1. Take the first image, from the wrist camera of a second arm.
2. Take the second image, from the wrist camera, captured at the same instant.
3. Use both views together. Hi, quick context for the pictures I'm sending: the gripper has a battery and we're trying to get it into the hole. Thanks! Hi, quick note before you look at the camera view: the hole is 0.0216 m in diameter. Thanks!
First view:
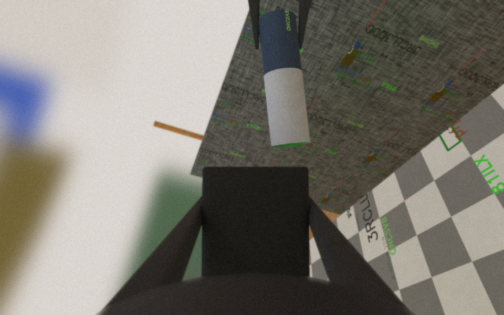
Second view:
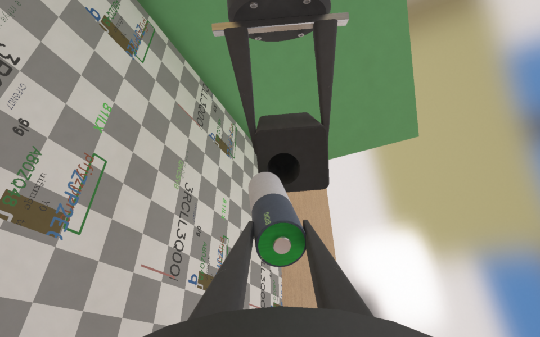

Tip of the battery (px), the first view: (290, 145)
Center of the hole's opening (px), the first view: (268, 166)
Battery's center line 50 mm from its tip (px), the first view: (280, 54)
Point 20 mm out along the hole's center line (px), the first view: (268, 128)
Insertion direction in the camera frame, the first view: [0.00, 1.00, -0.05]
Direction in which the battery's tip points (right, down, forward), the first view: [0.11, 0.99, -0.04]
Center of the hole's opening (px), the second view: (283, 169)
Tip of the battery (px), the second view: (265, 187)
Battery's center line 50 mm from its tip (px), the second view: (275, 222)
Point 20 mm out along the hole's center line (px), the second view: (285, 178)
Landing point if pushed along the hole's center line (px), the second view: (265, 181)
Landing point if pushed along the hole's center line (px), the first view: (290, 166)

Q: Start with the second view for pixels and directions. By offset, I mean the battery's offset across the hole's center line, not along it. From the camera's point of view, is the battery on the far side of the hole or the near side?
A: The far side

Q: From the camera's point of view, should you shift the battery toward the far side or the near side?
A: The near side
